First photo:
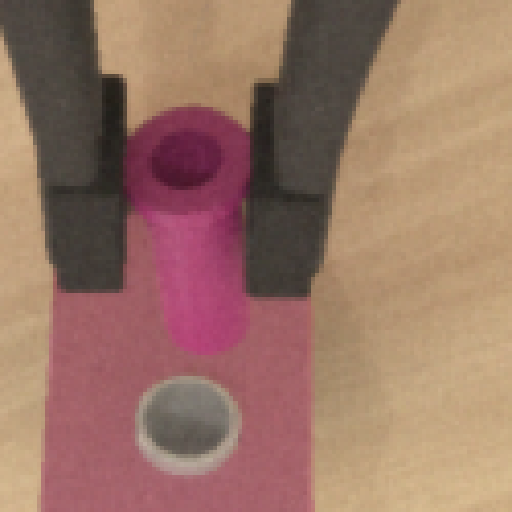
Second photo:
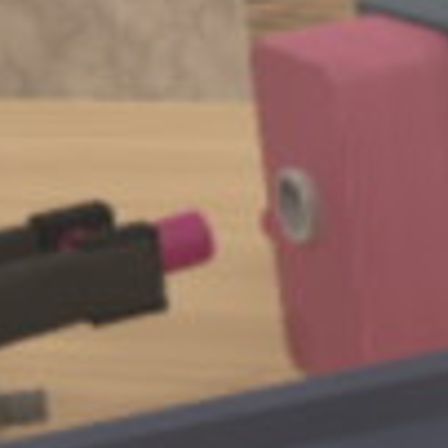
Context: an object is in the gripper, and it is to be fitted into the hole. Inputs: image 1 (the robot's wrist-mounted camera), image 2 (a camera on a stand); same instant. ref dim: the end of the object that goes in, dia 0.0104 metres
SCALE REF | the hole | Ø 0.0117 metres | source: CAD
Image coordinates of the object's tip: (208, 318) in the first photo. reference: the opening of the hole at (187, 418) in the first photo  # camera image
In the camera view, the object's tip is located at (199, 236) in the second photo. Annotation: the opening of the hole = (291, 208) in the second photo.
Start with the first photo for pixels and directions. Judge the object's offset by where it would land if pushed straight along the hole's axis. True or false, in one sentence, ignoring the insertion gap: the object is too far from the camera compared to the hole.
True, it is too far from the camera.

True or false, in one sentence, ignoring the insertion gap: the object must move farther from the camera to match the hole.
False, it must not move farther from the camera.

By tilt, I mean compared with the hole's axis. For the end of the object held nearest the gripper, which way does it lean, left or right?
left
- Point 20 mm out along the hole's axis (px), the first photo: (190, 321)
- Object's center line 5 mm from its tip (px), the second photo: (176, 243)
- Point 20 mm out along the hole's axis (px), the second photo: (195, 231)
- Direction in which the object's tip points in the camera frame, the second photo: [0.80, -0.28, 0.53]
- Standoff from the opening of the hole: 18.4 mm
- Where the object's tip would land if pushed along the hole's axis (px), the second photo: (287, 214)
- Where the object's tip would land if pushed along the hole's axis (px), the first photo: (203, 407)
